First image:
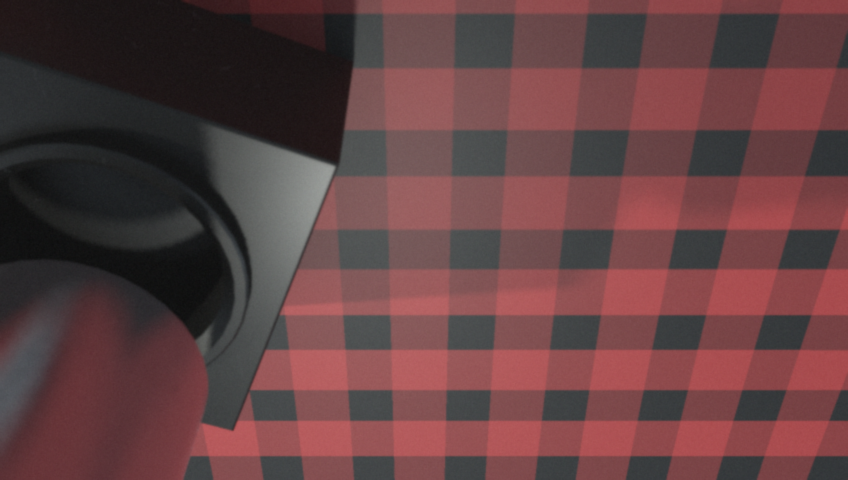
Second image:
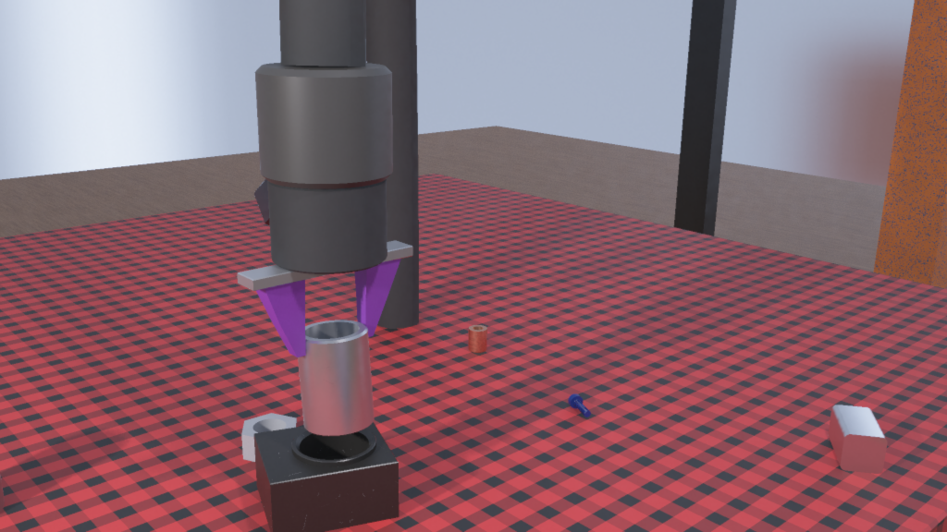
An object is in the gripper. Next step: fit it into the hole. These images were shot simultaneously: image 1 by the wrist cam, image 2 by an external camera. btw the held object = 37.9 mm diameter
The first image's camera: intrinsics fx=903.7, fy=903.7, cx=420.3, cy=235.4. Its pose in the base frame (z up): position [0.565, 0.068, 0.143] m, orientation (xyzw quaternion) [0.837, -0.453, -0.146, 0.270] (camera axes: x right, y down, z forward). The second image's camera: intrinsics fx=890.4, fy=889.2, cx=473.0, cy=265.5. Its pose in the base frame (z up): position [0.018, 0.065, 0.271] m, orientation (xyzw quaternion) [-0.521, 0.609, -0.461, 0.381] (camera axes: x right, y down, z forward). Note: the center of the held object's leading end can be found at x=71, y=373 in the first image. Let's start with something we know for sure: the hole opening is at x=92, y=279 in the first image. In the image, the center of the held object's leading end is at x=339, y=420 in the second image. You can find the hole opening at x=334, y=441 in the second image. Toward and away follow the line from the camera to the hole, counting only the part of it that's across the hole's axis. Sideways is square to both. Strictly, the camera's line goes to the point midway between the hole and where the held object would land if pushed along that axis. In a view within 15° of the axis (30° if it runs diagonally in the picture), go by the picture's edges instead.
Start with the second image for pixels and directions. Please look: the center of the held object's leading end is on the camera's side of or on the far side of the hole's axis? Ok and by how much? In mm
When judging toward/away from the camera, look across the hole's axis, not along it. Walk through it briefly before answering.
The second image: leading end at x=339, y=420, hole at x=334, y=441
The first image: leading end at x=71, y=373, hole at x=92, y=279
Let g be the gap along the axis, d the offset away from the second image's camera, and s the offset to the right in the second image
s ≈ 3.1 mm
In the second image it looks 10.6 mm out along the axis: 0.89 g + 0.46 d = 10.6
In the first image it looks 13.0 mm out along the axis: 0.68 g - 0.73 d + 0.04 s = 13.0
Solving: g = 14.2 mm, d = -4.4 mm
So: 4.4 mm to the camera's side

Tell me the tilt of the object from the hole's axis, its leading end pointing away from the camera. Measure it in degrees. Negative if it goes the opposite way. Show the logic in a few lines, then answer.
If it were straight, the object would be seen about 64° from end-on
It's seen about 67° from end-on
Its rear end leans 67 - 64 = 3° away from the camera, so its leading end points towards the camera
So: -3

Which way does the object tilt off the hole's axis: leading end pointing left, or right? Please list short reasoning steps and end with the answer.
Leading end at x=339, y=420
50 mm back along its center line: x=332, y=333
If it were straight, that would be at x=336, y=334
The difference has a component of 4.7 px left
At about 1.92 px/mm, that's 4.7 / 1.92 = 2.4 mm
Its rear end leans asin(2.4 / 50) = 3° that way, so its leading end points right
So: Right
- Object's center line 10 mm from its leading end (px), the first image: x=45, y=423
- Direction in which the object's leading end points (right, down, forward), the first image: [0.01, -0.52, 0.85]
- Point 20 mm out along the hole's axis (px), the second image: x=333, y=408
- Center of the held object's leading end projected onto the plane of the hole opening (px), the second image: x=340, y=444
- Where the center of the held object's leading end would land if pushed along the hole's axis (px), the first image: x=101, y=307
